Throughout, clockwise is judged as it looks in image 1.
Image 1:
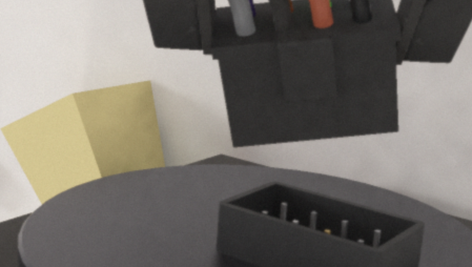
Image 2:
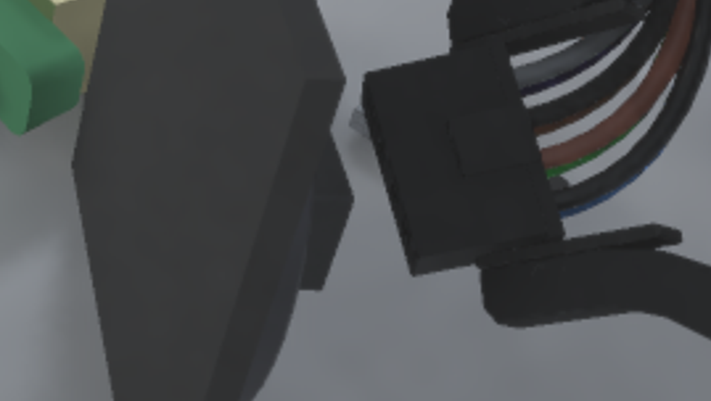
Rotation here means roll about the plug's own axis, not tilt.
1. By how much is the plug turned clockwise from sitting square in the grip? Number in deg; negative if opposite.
-1.4
